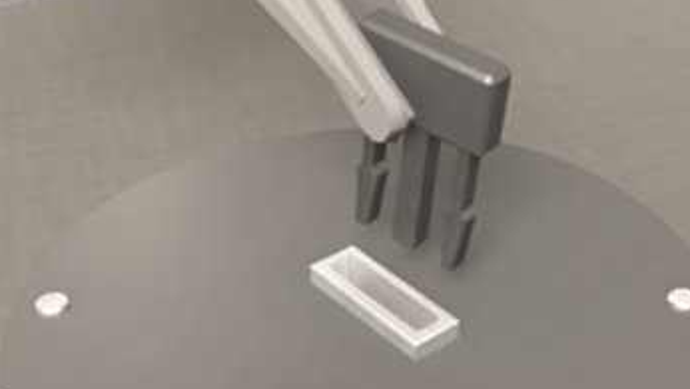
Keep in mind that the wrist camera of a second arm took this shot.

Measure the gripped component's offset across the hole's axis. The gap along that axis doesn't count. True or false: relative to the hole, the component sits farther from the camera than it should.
True

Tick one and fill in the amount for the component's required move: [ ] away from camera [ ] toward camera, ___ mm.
Toward camera, 11.3 mm

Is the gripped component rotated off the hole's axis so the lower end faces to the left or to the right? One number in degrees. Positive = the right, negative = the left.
-6

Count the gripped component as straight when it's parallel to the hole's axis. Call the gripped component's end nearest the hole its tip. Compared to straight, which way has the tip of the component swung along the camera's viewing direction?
Away from the camera

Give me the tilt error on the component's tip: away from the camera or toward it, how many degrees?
Away from the camera, 2°

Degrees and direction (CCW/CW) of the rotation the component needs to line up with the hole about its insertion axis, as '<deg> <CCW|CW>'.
13 CW

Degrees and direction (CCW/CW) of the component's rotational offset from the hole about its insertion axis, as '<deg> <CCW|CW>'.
13 CCW

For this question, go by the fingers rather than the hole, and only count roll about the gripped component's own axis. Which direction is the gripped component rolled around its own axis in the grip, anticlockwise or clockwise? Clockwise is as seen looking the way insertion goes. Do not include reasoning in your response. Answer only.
anticlockwise

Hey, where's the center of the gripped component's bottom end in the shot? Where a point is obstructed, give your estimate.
(409, 240)

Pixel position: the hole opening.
(383, 291)

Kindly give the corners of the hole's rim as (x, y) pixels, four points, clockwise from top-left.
(326, 265), (351, 254), (441, 319), (417, 332)

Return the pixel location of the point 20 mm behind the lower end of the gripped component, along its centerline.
(420, 158)

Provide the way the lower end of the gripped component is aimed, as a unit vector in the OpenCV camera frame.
[-0.16, 0.79, 0.59]

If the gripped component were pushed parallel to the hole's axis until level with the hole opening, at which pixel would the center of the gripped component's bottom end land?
(409, 257)

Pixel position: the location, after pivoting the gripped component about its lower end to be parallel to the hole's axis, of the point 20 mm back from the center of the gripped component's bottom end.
(409, 155)
